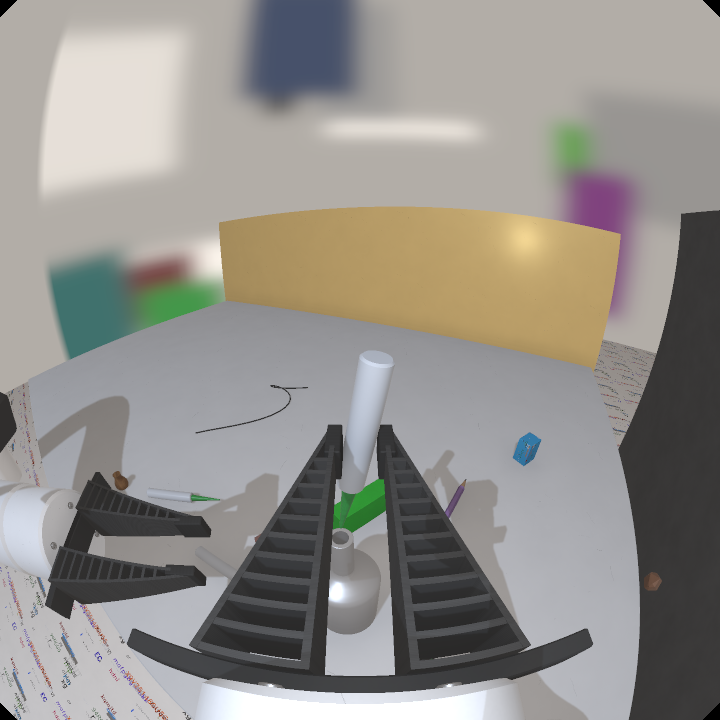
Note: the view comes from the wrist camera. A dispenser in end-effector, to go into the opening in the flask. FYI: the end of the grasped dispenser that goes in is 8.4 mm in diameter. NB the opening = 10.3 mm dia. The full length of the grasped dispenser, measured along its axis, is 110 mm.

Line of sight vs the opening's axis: 33°

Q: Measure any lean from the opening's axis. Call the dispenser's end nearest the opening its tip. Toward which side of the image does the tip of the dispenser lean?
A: Left
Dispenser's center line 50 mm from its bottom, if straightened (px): [336, 468]
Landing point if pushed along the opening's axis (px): [341, 537]
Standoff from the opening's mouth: 11.3 mm

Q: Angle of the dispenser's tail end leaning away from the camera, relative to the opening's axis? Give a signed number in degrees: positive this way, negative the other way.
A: -1
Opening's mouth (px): [340, 537]
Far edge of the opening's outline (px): [339, 531]
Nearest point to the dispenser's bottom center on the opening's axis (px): [339, 527]
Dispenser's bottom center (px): [340, 527]
